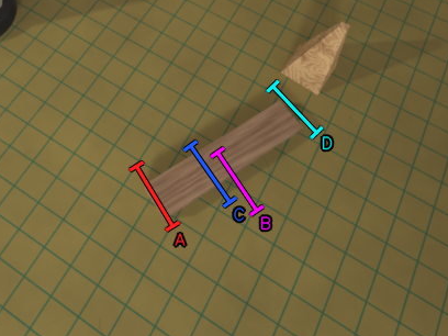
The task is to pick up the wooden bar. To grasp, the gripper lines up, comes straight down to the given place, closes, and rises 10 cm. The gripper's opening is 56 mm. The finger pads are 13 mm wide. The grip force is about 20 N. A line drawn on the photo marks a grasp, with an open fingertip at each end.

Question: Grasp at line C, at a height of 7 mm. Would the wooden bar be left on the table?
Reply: No
